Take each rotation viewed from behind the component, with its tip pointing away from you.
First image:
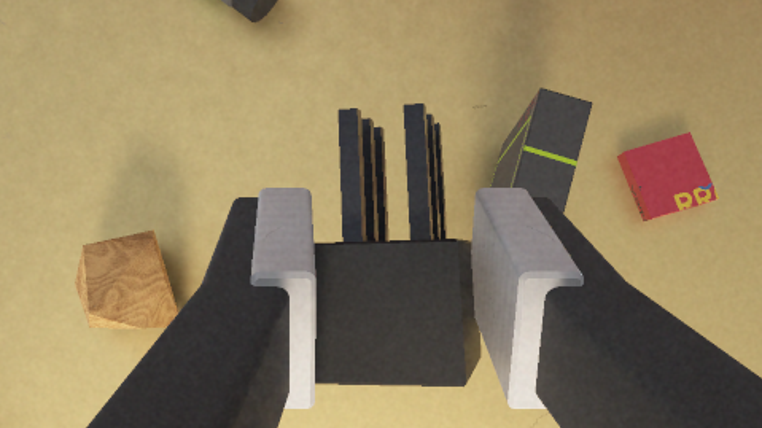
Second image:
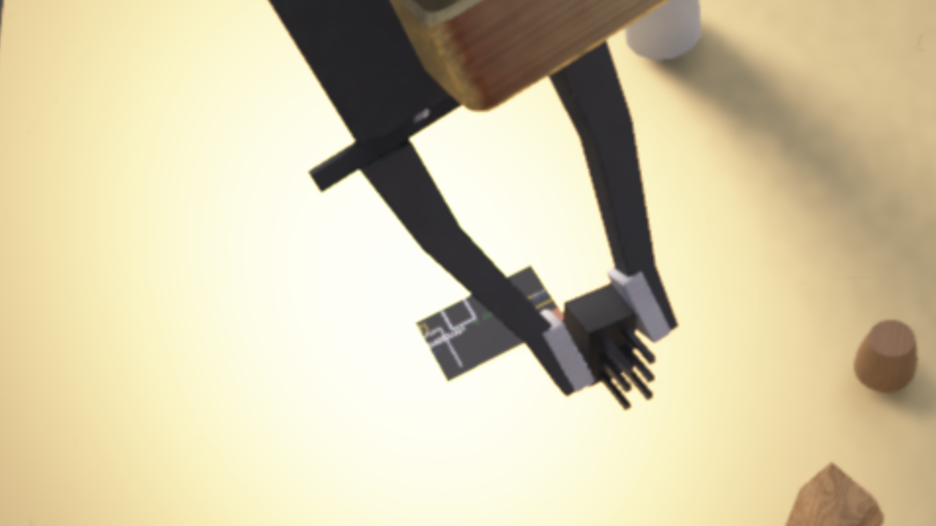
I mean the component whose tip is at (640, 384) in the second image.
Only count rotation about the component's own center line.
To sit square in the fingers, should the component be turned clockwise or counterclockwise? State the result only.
Clockwise
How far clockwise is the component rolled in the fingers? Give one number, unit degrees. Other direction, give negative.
-16
